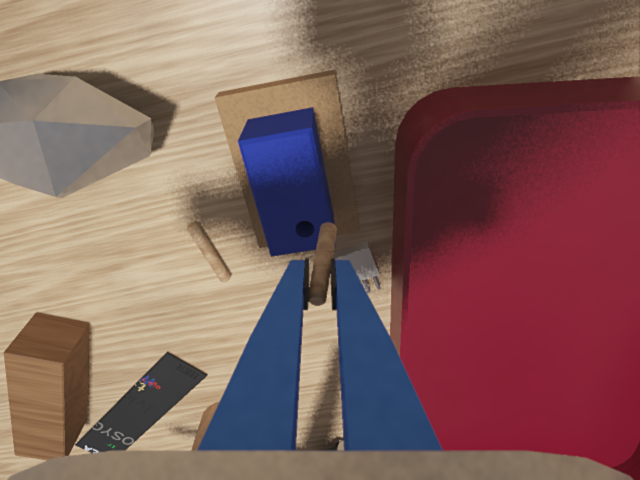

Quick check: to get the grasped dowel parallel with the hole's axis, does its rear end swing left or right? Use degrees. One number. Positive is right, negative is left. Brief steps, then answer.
Tip at [328, 227]
30 mm back along its center line: [317, 296]
If it were straight, that would be at [330, 279]
The difference has a component of 12.8 px left
At about 3.52 px/mm, that's 12.8 / 3.52 = 3.6 mm
Its rear end leans asin(3.6 / 30) = 7° that way, so its tip points right
So: 7
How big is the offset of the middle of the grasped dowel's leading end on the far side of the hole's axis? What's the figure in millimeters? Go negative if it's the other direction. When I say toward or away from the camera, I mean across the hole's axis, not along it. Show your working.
Tip at [328, 227], hole at [304, 229]
Gap along the axis ≈ 9.5 mm
Pushed straight in, it lands at [328, 213]
Its miss has a component of 15.8 px toward the camera
Scale that way ≈ 2.46 px/mm
Offset = 15.8 / 2.46 = 6.4 mm
So: -6.4
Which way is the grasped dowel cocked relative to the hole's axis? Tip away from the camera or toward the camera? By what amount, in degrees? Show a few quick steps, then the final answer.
If it were straight, the grasped dowel would be seen about 30° from end-on
It's seen about 43° from end-on
Its rear end leans 43 - 30 = 13° away from the camera, so its tip points toward the camera
So: toward, 13°
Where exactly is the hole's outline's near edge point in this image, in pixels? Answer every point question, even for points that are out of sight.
[304, 220]
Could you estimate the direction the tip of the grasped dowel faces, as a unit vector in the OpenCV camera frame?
[0.13, -0.69, 0.72]
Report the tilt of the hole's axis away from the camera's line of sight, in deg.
30°
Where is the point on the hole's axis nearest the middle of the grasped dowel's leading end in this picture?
[304, 243]
